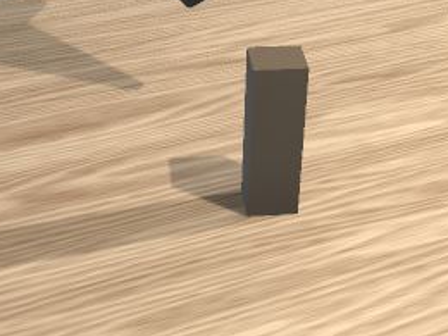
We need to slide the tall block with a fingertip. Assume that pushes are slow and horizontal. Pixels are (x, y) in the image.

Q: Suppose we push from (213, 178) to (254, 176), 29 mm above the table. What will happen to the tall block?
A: It slides, and turns counterclockwise by about 15° (seen from above).
